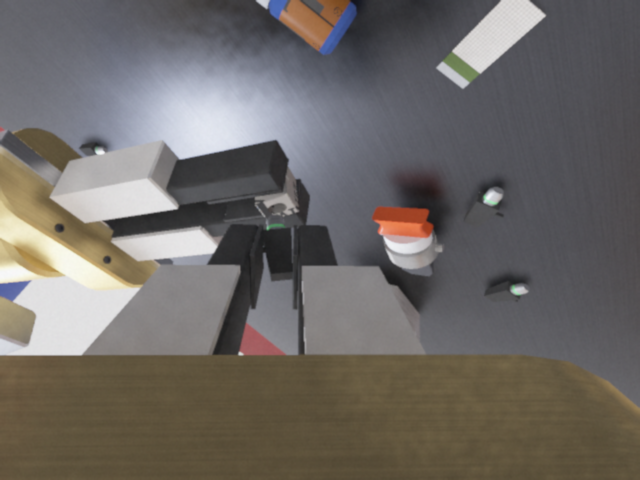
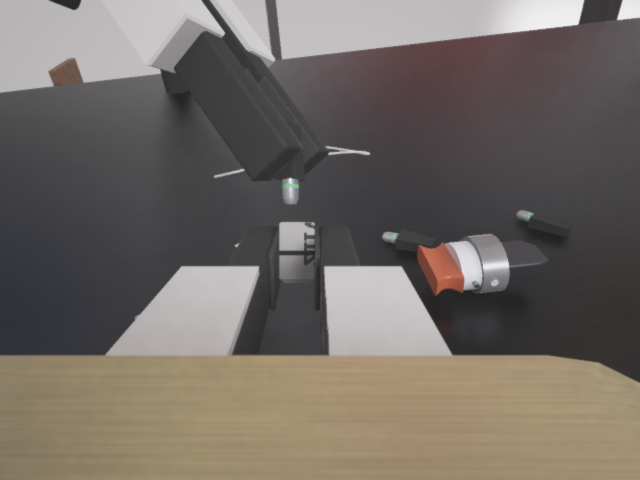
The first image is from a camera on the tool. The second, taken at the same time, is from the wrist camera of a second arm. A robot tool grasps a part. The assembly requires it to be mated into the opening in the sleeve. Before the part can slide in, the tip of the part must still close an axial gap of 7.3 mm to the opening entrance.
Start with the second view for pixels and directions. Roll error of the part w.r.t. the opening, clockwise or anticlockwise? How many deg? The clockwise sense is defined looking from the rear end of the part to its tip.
Clockwise, 24°
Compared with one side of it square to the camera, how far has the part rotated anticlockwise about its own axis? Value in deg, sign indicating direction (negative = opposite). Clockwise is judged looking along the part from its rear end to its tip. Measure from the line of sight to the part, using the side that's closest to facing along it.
-27
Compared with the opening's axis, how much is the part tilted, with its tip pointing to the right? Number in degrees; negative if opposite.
1
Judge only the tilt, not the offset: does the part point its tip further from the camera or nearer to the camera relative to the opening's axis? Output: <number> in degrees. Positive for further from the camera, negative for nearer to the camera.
-3
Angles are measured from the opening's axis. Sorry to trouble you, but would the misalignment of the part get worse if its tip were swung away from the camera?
No
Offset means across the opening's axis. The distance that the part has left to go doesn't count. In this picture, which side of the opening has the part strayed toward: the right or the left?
It has strayed toward the left.
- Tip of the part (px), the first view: (274, 217)
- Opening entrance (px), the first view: (277, 208)
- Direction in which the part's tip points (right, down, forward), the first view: [-0.15, -0.78, 0.61]
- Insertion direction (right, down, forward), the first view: [-0.10, -0.80, 0.59]
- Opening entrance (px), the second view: (297, 222)
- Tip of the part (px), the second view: (290, 204)
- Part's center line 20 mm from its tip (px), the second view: (289, 155)
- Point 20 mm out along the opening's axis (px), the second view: (297, 172)
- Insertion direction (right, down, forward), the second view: [0.00, 1.00, 0.07]
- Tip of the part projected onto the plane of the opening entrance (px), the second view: (290, 222)
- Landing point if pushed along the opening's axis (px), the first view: (274, 205)
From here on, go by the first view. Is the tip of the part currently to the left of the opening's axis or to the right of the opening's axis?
Left
